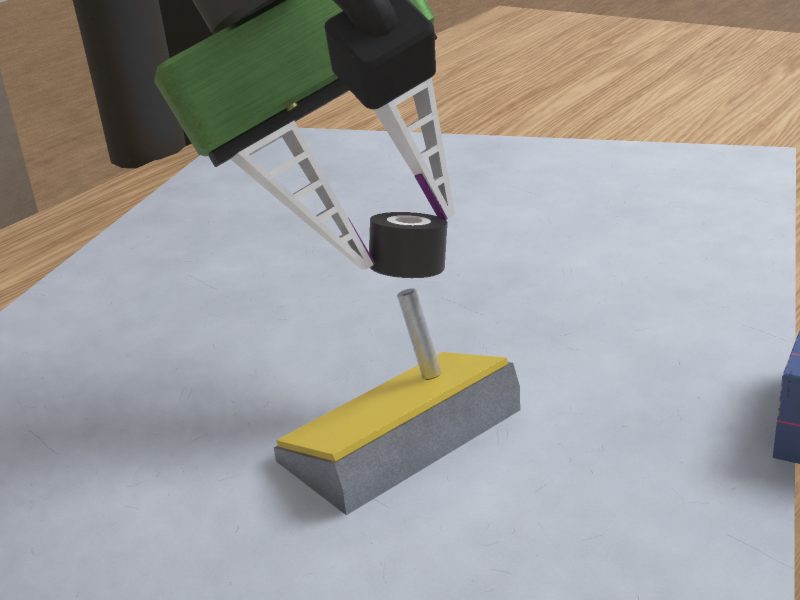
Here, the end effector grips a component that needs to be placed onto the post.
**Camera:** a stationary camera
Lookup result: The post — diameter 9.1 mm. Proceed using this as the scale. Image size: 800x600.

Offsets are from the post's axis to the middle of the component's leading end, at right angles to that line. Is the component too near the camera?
Yes
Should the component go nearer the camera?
No
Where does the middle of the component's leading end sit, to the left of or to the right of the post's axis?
Right
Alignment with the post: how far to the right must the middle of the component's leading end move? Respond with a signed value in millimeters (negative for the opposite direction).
-3
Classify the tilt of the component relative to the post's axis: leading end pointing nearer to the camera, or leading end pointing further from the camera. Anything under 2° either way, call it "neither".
Further
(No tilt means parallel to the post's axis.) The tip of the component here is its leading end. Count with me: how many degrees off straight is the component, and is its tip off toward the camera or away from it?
5 degrees, away from the camera.
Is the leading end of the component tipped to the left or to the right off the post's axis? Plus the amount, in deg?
19° left
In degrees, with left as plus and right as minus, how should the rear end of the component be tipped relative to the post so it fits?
+19°
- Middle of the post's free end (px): [406, 291]
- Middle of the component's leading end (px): [406, 268]
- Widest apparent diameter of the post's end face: 17 px
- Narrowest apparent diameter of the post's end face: 4 px
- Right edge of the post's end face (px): [414, 288]
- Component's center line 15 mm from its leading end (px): [408, 235]
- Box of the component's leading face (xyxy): [368, 258, 444, 278]
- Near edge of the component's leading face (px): [408, 278]
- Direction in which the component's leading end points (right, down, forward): [-0.05, 0.96, 0.29]
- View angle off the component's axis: 75°
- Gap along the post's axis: 11 mm
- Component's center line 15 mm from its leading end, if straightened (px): [396, 236]
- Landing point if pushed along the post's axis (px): [413, 291]
